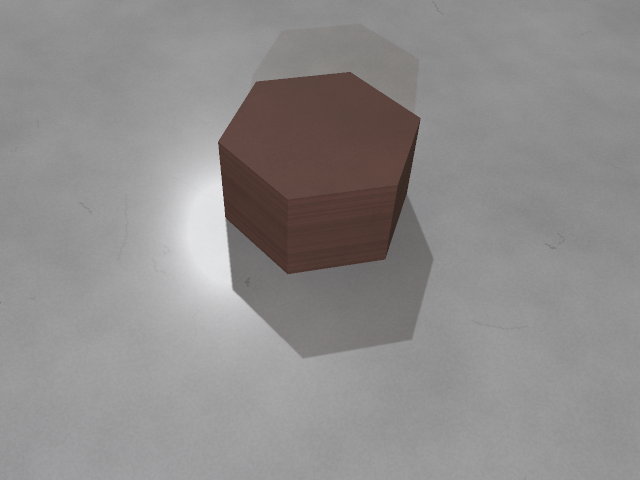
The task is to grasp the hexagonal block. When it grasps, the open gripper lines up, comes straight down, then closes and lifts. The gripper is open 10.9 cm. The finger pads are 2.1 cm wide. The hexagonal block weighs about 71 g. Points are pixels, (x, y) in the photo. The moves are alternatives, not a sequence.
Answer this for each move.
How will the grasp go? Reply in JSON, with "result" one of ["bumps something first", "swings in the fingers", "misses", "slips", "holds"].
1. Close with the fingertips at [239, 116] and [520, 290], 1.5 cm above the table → {"result": "holds"}
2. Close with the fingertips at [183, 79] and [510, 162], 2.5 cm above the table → {"result": "holds"}
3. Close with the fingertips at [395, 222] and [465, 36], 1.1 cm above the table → {"result": "bumps something first"}
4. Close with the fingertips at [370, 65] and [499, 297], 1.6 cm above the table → {"result": "slips"}
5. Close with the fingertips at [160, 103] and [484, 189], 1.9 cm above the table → {"result": "holds"}
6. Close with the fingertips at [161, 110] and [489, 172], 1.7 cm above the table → {"result": "holds"}
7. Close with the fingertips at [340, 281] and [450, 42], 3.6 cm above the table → {"result": "misses"}
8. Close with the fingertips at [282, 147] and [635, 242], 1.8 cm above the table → {"result": "bumps something first"}
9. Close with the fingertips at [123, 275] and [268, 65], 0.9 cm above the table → {"result": "misses"}
